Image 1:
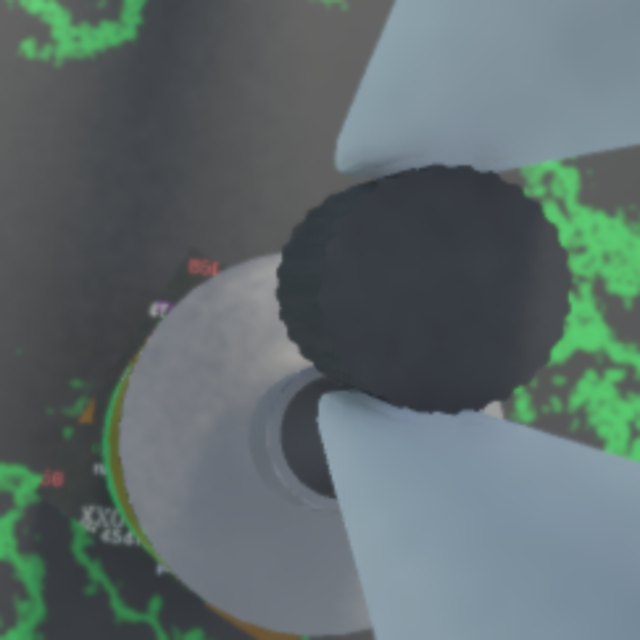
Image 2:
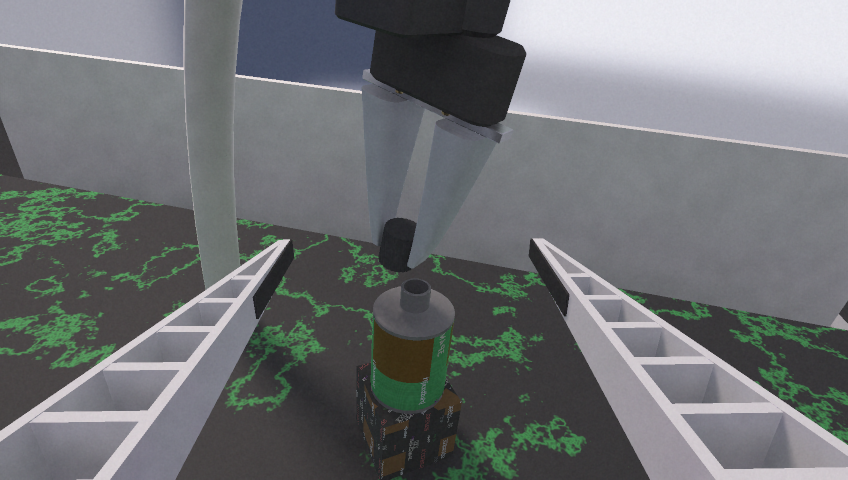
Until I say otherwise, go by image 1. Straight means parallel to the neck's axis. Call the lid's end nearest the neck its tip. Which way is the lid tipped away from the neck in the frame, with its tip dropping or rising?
rising
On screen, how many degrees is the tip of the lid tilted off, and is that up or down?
9.7°, up
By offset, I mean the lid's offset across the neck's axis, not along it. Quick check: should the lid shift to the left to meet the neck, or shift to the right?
It should shift to the left.
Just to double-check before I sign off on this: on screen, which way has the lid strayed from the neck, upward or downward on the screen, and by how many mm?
Upward, 20 mm
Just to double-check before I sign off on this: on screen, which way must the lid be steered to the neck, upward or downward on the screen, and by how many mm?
Downward, 20 mm
